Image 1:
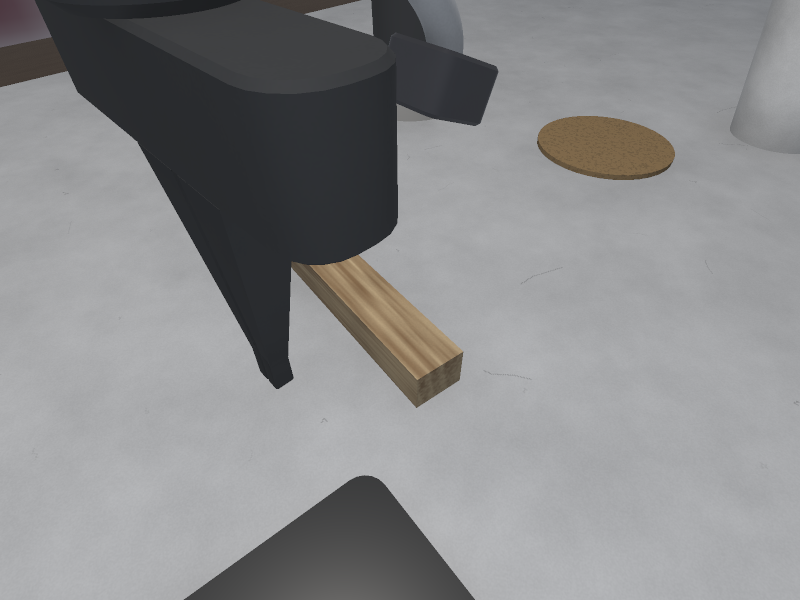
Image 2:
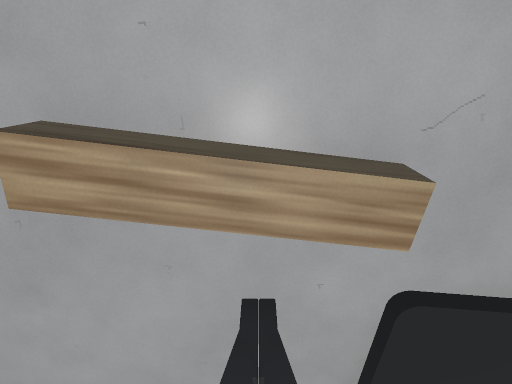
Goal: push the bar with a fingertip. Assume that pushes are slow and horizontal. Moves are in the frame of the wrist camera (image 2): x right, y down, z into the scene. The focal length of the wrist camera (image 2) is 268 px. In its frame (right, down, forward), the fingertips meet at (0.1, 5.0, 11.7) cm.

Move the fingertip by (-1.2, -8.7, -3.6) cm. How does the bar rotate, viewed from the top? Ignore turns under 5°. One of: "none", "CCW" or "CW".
CCW
